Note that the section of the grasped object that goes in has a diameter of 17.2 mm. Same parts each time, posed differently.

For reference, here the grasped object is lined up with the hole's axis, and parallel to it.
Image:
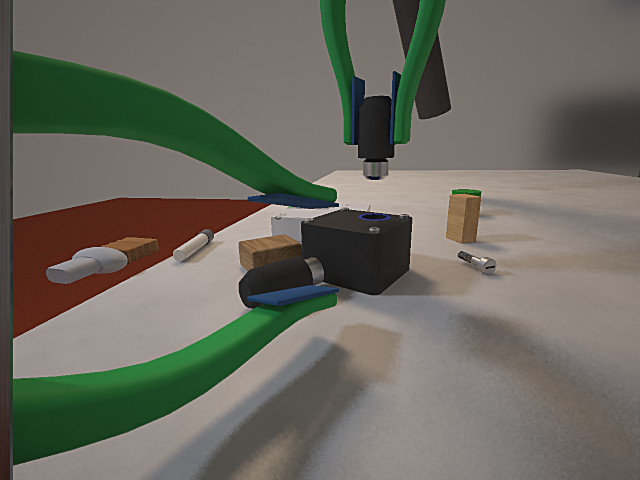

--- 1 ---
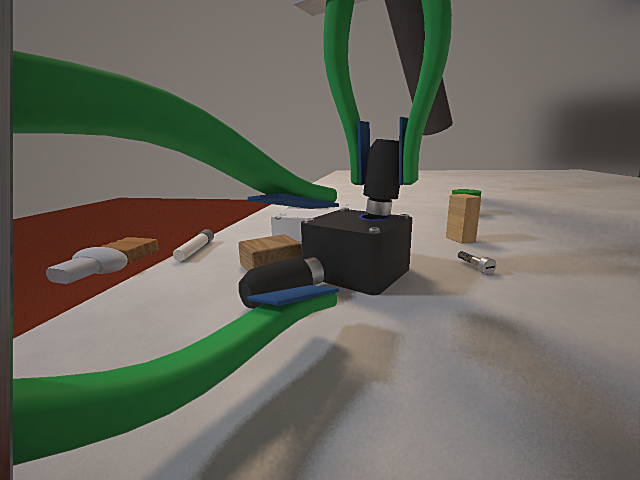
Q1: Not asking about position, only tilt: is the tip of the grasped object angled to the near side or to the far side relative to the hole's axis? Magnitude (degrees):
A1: 0 degrees
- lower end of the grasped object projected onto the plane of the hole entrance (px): (377, 217)

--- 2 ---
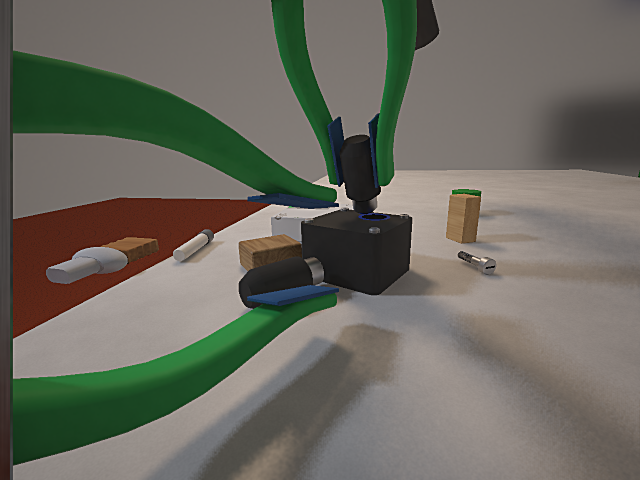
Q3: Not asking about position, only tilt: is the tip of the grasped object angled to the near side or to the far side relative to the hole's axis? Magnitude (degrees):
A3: far side, 19 degrees
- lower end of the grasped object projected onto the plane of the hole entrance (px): (365, 216)

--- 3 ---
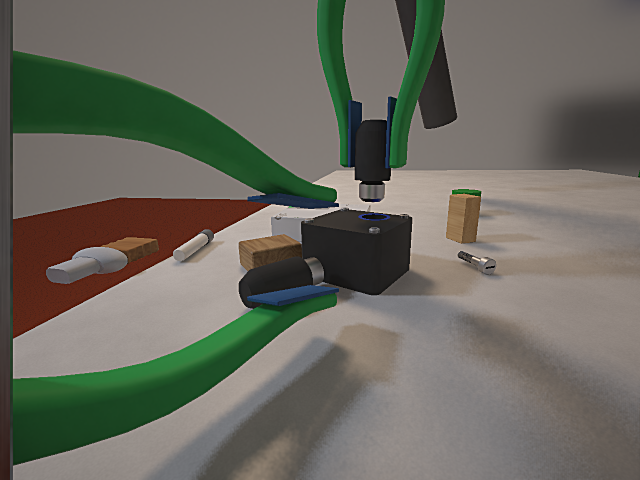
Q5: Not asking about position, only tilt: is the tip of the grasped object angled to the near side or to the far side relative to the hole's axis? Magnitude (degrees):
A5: near side, 3 degrees
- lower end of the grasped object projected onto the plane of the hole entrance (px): (370, 218)
